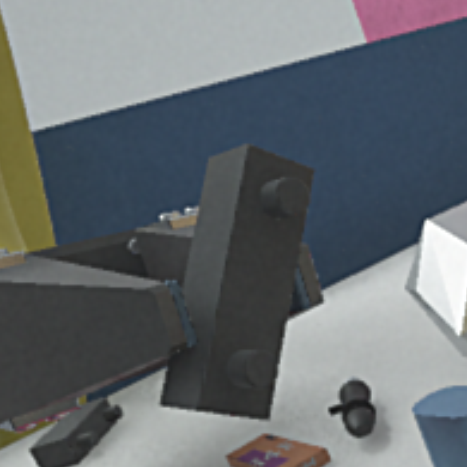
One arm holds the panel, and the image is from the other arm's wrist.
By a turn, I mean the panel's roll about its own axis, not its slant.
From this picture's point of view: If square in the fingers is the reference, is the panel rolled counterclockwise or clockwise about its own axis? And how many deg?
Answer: 29 degrees clockwise
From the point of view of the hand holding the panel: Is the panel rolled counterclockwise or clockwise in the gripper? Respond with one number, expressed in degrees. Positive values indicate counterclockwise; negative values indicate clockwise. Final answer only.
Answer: +29
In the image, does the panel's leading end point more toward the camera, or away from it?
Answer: Toward
